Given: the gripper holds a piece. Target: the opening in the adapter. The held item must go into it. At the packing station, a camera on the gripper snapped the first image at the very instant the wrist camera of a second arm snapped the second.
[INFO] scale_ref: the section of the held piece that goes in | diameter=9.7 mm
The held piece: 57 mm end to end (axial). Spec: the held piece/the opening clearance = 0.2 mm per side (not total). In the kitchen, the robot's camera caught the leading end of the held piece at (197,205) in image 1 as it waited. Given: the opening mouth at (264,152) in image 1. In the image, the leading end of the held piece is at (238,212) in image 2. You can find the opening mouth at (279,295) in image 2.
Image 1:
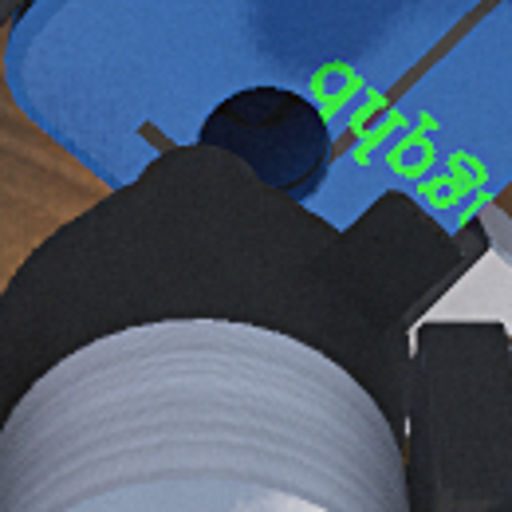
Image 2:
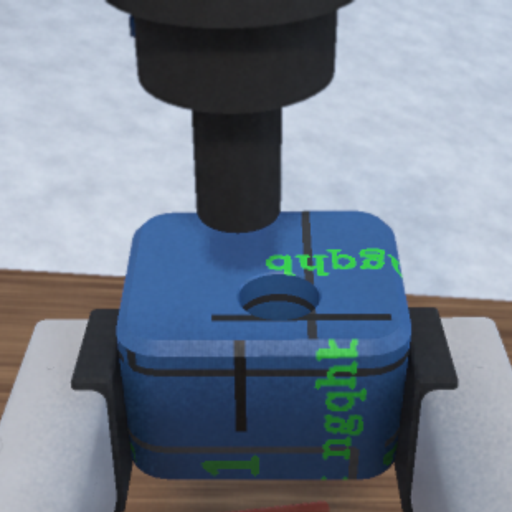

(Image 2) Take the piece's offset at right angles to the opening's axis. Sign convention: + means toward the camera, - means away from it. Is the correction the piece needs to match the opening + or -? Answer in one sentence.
The correction is -.
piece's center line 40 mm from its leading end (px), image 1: (195,506)
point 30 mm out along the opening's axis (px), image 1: (273,342)
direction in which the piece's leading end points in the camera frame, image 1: [0.03, -0.60, 0.80]
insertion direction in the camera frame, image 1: [0.03, -0.60, 0.80]
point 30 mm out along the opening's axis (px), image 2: (282,54)
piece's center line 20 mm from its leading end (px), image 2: (235,35)
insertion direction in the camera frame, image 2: [0.03, 0.73, 0.68]
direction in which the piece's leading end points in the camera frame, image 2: [0.03, 0.73, 0.68]
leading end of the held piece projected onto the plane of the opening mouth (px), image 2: (240,305)
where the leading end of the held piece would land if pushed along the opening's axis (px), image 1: (198,131)
